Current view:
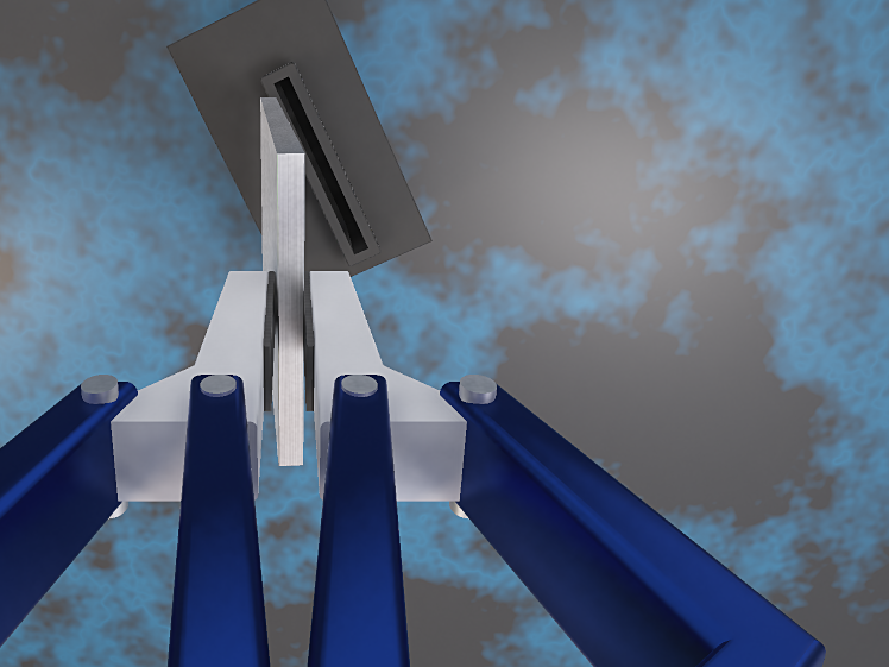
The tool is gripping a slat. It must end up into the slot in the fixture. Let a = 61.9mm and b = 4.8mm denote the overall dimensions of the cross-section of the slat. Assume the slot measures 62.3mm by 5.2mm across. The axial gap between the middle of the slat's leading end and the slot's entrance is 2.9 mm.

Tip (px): [269, 194]
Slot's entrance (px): [322, 168]
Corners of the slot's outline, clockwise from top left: [273, 83], [288, 76], [368, 248], [354, 254]
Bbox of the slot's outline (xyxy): [273, 76, 368, 254]
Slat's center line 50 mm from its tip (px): [277, 241]
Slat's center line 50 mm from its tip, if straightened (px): [260, 235]
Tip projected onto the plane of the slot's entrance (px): [269, 192]
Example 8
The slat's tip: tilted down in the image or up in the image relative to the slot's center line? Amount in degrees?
Up, 2 degrees
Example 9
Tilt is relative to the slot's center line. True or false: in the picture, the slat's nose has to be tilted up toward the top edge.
False
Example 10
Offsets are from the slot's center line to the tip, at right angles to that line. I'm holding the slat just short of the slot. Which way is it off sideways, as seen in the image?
Left.
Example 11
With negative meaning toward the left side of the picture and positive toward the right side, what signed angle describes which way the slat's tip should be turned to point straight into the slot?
+5°
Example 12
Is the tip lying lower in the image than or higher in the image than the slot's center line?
Lower
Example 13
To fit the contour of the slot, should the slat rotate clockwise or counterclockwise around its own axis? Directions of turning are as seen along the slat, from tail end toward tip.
Counterclockwise
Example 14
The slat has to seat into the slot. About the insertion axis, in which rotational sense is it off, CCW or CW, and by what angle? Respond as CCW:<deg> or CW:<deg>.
CW:25
